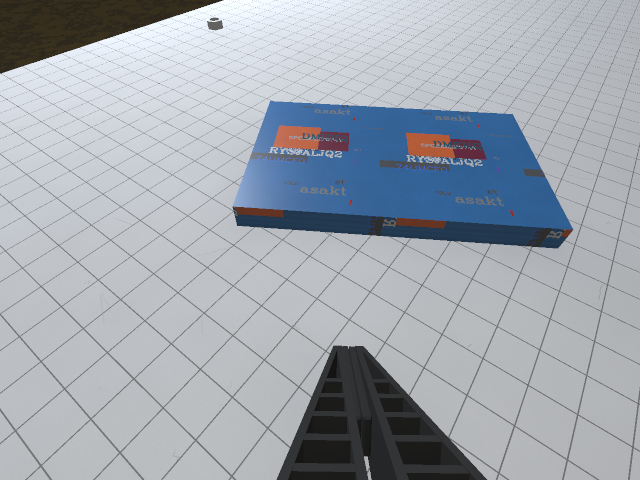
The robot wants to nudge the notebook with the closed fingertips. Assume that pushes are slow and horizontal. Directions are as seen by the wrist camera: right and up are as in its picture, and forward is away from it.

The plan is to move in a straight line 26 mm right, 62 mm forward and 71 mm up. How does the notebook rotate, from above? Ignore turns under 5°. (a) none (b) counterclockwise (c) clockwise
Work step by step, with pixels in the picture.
The push goes from [348, 359] to [390, 176].
In the picture, it goes mostly up.
The center of mass is at [391, 163].
The push's line passes through the center of mass.
Pushing up, through the center of mass, slides it with almost no turn.
Answer: a

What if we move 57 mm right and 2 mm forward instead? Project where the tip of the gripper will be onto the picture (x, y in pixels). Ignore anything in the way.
[520, 357]

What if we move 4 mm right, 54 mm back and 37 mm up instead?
[398, 252]

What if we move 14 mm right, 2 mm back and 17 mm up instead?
[392, 308]

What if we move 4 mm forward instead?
[347, 355]
